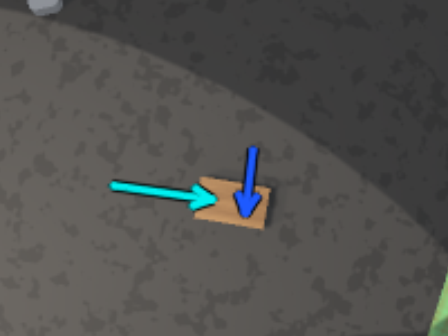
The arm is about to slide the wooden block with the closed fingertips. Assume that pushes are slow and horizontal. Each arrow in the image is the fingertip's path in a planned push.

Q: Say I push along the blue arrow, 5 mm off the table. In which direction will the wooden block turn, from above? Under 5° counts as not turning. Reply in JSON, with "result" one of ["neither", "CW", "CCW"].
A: {"result": "CW"}
